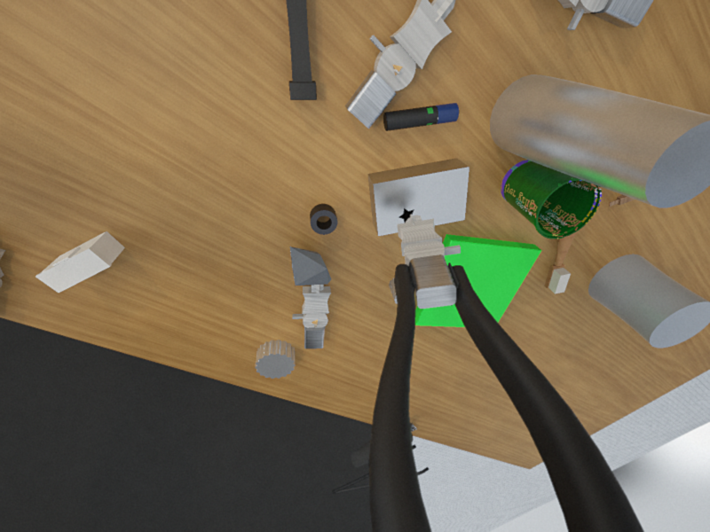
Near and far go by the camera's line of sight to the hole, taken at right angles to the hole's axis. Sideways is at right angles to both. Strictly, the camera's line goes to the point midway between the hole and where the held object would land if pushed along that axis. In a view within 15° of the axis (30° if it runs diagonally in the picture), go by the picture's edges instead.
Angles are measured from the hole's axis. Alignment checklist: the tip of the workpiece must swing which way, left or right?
left
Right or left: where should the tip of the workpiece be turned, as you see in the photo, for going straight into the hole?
left
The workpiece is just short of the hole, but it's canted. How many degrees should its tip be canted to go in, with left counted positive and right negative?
+8°
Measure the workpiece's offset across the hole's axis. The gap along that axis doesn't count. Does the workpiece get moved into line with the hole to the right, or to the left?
left
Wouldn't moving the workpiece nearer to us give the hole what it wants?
No
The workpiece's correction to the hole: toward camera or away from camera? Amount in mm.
Away from camera, 2.1 mm.
